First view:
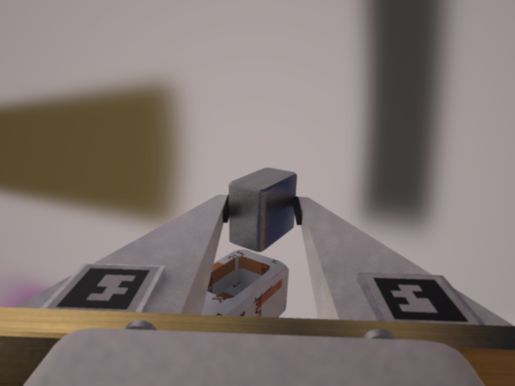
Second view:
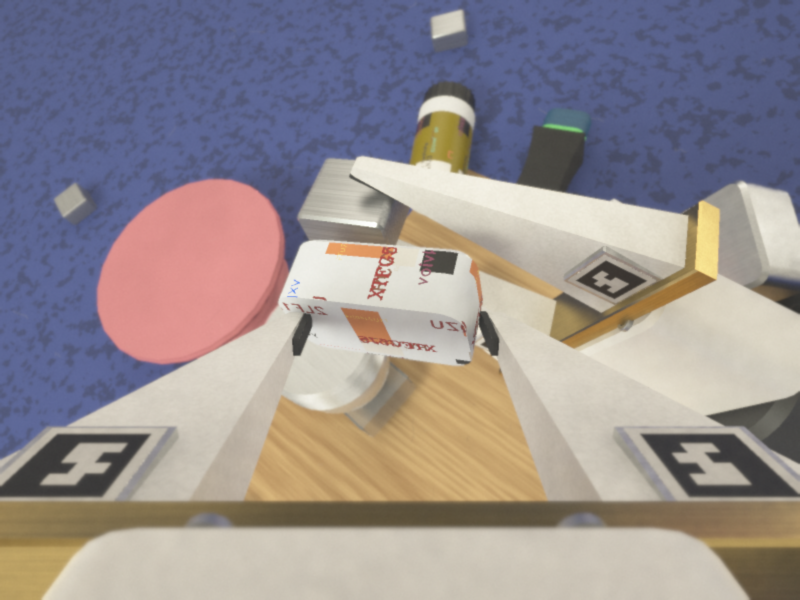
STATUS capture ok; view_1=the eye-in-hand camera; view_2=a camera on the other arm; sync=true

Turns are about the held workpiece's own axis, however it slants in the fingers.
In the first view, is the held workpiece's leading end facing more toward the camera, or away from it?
away

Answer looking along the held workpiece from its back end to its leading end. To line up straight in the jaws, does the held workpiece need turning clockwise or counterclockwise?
counterclockwise

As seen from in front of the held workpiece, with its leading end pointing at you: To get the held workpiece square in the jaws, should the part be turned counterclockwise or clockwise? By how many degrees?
clockwise, 31°

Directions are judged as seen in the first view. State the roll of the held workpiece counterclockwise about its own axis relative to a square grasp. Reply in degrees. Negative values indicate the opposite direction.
-31
